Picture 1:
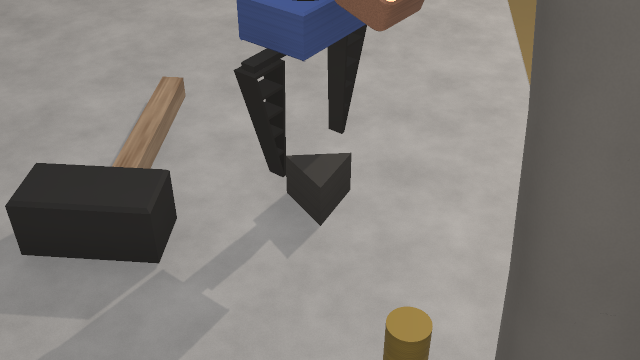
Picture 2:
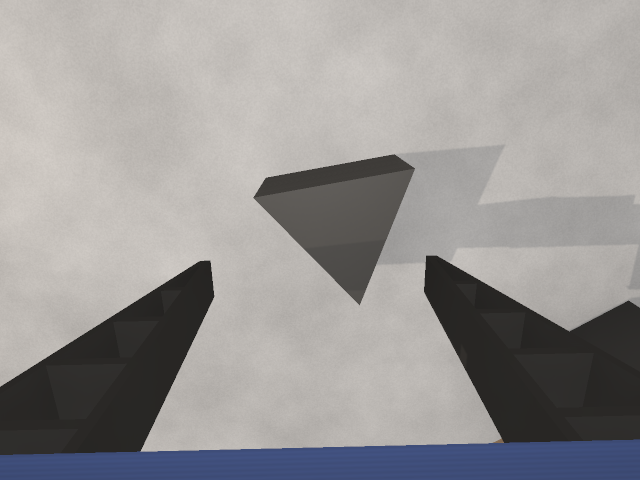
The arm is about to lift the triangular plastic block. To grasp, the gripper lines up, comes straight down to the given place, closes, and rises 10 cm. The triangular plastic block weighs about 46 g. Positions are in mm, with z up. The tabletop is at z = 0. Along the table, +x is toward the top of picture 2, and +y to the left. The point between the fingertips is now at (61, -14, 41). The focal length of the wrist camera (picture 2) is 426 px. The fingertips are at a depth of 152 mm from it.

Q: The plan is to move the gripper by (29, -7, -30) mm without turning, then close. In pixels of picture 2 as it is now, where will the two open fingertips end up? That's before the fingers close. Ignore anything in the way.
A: (242, 182) and (430, 178)

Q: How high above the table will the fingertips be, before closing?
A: 11 mm

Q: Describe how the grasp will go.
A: It's held firmly, and lifts cleanly.
